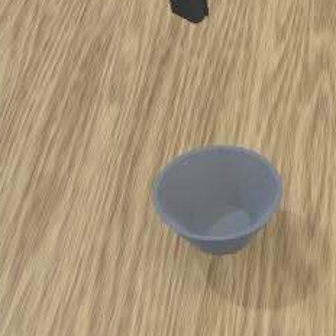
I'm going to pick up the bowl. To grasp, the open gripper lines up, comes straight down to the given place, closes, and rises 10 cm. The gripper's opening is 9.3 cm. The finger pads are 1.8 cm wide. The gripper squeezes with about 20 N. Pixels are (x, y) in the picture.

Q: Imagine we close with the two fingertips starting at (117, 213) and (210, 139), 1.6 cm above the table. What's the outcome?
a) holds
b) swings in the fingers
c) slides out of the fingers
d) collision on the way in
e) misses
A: e
